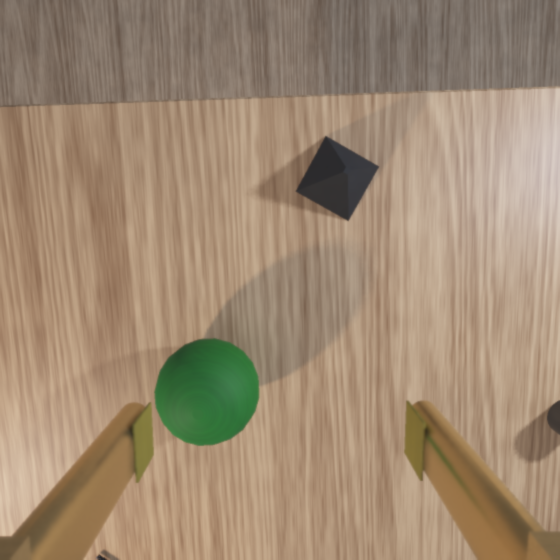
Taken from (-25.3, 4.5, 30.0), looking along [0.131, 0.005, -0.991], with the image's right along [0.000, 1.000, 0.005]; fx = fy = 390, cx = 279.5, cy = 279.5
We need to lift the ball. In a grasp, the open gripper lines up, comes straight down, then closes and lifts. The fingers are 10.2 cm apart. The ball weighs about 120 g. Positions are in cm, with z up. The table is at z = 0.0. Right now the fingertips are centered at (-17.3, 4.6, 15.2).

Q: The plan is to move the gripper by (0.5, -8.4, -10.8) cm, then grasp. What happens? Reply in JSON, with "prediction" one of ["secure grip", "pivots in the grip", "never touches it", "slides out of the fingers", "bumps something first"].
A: {"prediction": "bumps something first"}
